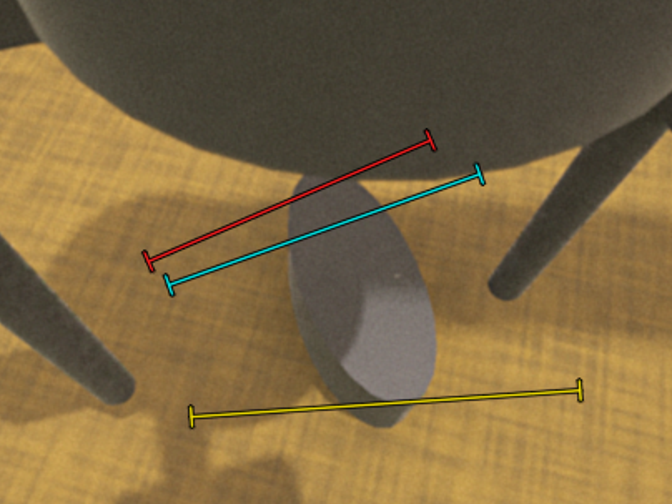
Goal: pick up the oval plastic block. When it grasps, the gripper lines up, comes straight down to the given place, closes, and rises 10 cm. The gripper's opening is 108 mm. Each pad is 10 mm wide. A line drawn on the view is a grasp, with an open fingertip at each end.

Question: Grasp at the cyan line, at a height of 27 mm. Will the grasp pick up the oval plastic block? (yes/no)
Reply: yes
